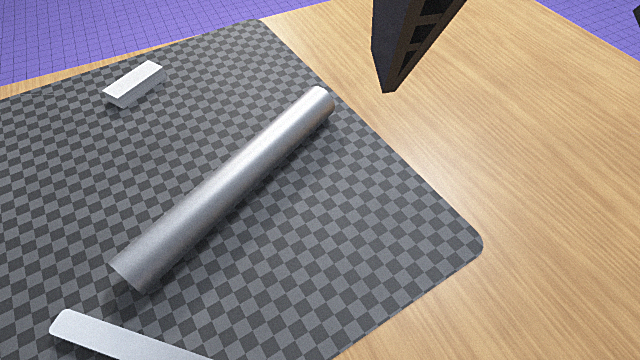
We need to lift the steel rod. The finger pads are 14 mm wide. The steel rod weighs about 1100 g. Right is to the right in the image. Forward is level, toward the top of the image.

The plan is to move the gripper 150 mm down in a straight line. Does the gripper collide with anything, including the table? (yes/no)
no
